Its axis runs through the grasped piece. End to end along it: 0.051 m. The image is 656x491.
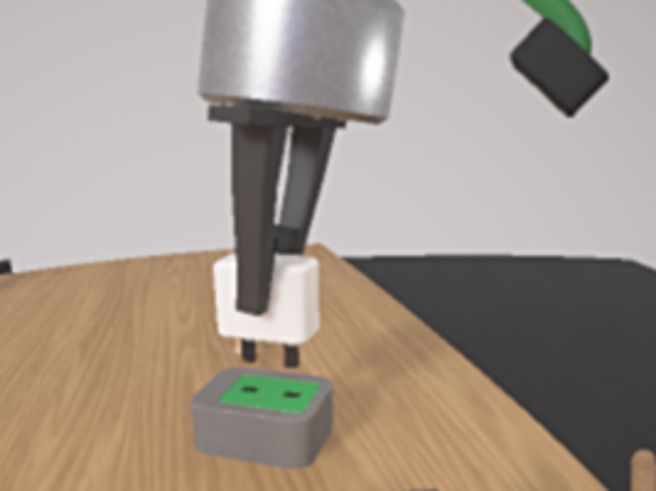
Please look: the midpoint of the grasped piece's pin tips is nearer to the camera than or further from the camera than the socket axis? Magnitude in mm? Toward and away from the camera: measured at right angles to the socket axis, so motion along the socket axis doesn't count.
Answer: Can't tell exactly from this view: somewhere between 10.0 mm nearer and 3.0 mm further. I'd look again from closer, or from another side.
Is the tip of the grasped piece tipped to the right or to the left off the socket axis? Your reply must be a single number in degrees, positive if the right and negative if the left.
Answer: +0.2
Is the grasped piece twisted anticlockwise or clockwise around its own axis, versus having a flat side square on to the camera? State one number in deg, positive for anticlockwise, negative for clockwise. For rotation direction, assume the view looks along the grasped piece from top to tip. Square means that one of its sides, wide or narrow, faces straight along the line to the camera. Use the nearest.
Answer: -24.2
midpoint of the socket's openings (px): [270, 392]
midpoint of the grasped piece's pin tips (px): [270, 364]
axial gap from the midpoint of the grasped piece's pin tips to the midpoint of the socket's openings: 14.6 mm
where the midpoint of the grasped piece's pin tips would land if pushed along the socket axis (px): [271, 392]
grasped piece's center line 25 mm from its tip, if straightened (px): [268, 314]
